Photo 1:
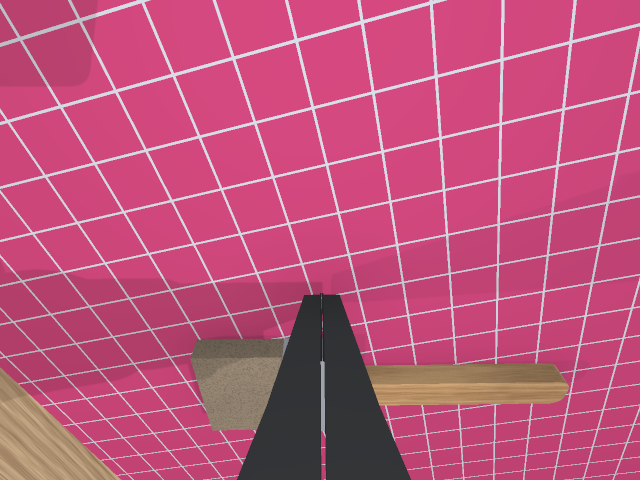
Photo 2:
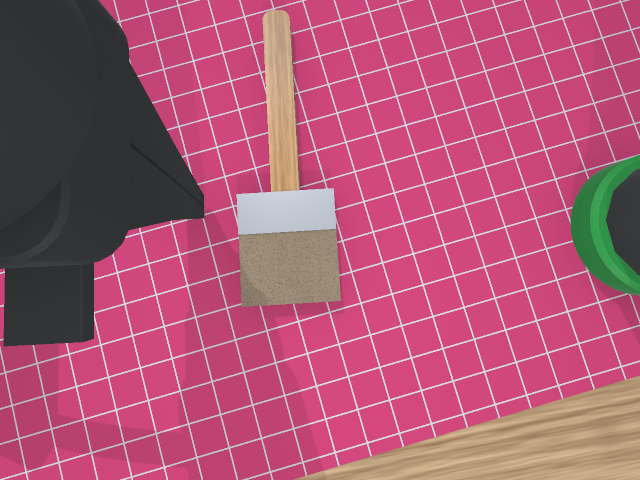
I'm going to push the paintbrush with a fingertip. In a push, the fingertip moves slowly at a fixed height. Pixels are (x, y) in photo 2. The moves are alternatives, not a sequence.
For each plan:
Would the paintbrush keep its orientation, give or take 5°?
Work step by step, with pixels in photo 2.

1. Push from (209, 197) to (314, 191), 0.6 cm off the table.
Center of mass: (286, 193)
The line of the push goes through the center of mass.
That leaves almost no lever to turn it.
Answer: Yes

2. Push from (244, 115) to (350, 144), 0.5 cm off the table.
Center of mass: (286, 193)
Looking along the push, its line passes 4.4 cm left of the center of mass.
Pushing on the left turns it clockwise.
Answer: No

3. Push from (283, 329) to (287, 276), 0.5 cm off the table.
Center of mass: (286, 193)
Looking along the push, its line passes 0.4 cm right of the center of mass.
That leaves almost no lever to turn it.
Answer: Yes

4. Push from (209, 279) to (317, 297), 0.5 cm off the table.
Center of mass: (286, 193)
Looking along the push, its line passes 6.3 cm right of the center of mass.
Pushing on the right turns it counterclockwise.
Answer: No

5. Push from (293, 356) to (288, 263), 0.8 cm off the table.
Center of mass: (286, 193)
The line of the push goes through the center of mass.
That leaves almost no lever to turn it.
Answer: Yes

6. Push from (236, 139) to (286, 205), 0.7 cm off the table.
Center of mass: (286, 193)
Looking along the push, its line passes 0.4 cm right of the center of mass.
That leaves almost no lever to turn it.
Answer: Yes
